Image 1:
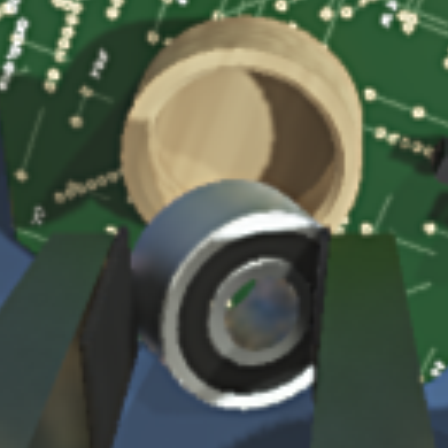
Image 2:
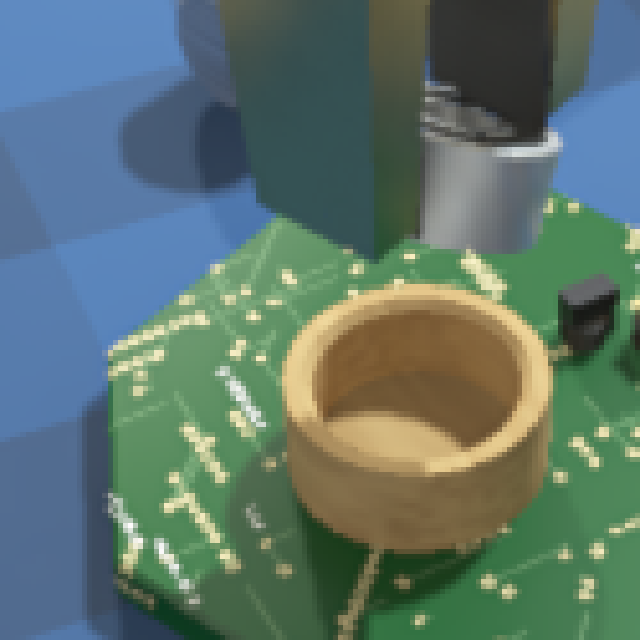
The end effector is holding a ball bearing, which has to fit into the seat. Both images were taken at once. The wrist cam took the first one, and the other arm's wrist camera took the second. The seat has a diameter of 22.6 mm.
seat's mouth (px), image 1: (241, 162)
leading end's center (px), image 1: (222, 275)
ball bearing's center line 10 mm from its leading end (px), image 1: (260, 312)
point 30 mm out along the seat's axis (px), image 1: (217, 281)
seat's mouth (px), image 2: (416, 375)
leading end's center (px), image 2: (431, 213)
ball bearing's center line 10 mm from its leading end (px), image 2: (456, 120)
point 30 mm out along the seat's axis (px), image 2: (413, 160)
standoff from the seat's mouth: 24.3 mm
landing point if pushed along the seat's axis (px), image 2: (433, 385)
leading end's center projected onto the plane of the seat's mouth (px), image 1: (241, 180)

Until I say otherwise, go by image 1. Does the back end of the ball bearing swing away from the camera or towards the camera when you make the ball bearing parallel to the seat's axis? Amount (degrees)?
away, 10°

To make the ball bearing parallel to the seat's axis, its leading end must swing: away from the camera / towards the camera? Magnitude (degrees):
towards, 10°

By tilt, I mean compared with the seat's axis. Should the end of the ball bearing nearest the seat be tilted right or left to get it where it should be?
right

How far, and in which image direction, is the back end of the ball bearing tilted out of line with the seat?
27° to the right

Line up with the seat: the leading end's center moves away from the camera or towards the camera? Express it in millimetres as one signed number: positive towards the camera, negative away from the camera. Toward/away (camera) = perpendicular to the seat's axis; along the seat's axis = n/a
2.3

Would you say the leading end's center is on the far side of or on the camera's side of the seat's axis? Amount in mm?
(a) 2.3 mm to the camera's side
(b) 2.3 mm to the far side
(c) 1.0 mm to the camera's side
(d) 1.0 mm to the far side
b

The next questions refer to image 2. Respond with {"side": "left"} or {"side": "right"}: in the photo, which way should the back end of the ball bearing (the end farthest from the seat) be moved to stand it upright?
{"side": "left"}

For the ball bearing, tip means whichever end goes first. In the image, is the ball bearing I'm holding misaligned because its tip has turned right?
No
